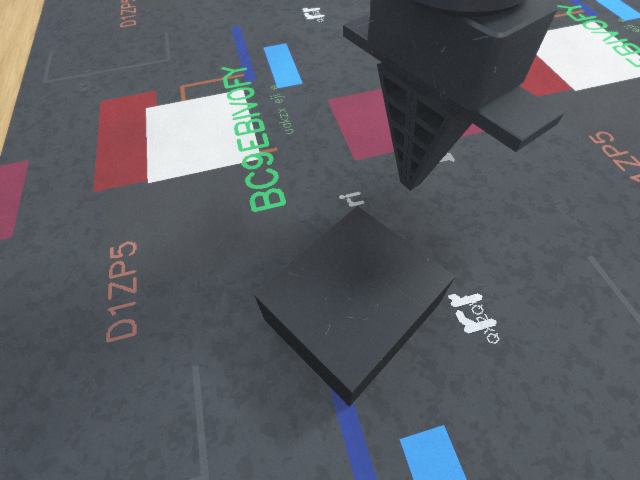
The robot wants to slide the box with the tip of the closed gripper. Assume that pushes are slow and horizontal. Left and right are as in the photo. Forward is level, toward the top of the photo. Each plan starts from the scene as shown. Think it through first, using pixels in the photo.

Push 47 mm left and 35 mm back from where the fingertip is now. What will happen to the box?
Center of mass: (353, 299)
Path: (410, 183) to (325, 236)
Looking along the push, its line passes 33 mm right of the center of mass.
Pushing on the right turns it counterclockwise.
Answer: It slides, and turns counterclockwise by about 25° (seen from above).

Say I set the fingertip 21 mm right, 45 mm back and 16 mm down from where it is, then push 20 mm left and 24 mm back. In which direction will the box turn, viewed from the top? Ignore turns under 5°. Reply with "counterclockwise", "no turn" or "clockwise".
Center of mass: (353, 299)
Path: (456, 267) to (425, 310)
Looking along the push, its line passes 29 mm left of the center of mass.
Pushing on the left turns it clockwise.
Answer: clockwise
